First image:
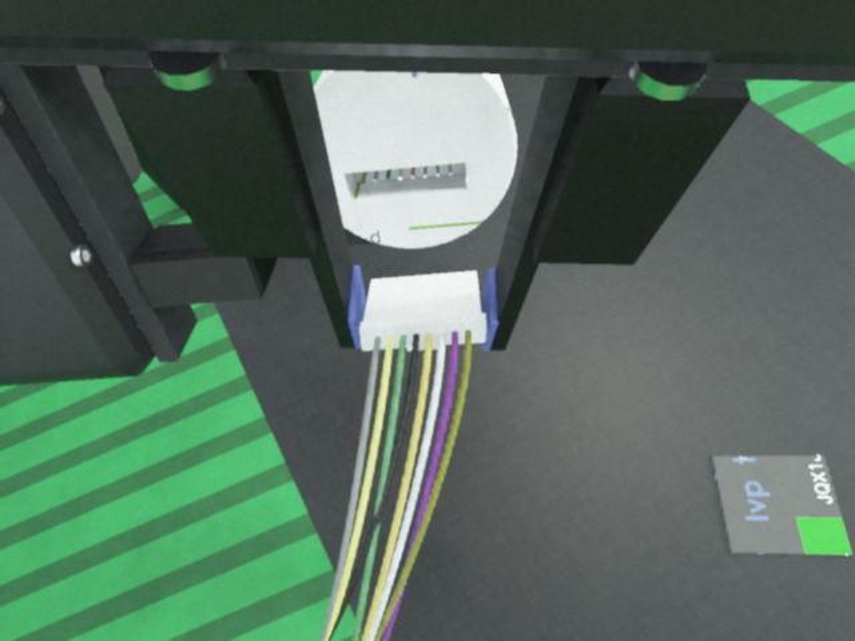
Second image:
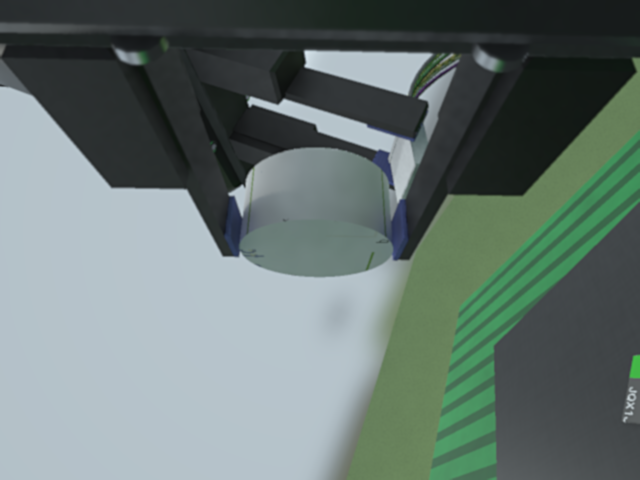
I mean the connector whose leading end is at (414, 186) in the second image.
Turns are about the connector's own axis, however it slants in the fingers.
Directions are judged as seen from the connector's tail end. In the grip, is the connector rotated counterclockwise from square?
yes
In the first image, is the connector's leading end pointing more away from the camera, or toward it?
away
